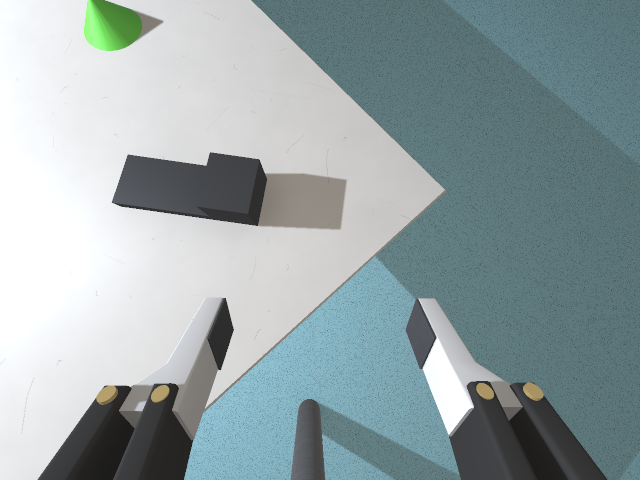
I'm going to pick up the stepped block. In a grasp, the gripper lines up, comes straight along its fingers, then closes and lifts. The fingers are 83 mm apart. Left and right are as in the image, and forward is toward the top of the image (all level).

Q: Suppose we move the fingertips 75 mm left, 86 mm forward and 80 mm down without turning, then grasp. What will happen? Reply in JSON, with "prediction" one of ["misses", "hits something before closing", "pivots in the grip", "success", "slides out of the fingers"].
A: {"prediction": "success"}
